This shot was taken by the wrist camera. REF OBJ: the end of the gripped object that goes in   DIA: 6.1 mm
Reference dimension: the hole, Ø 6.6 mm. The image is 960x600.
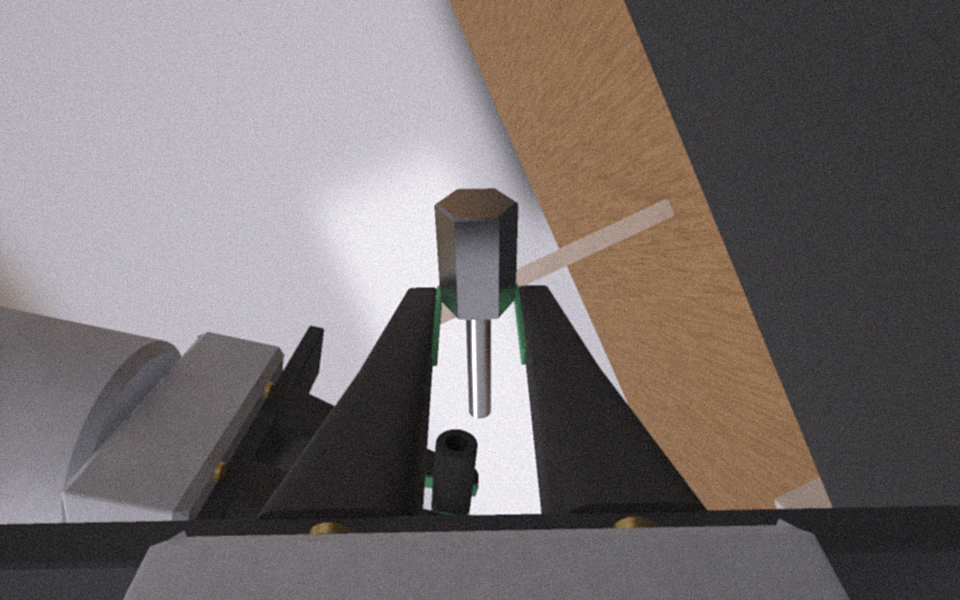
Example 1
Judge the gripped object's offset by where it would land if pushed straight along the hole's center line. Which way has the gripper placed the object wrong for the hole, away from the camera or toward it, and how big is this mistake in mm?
Toward the camera, 4 mm.

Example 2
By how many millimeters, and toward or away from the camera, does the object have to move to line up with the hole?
4 mm away from the camera.

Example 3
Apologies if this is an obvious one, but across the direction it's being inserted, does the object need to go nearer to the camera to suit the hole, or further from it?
further

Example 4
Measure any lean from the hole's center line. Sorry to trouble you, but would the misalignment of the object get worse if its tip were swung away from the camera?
Yes

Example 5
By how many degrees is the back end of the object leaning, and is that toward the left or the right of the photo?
6°, toward the left.

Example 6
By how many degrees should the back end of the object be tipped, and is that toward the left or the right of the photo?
6°, toward the right.

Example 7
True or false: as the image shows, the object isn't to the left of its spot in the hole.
True

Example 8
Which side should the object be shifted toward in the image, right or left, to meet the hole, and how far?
Left, 5 mm
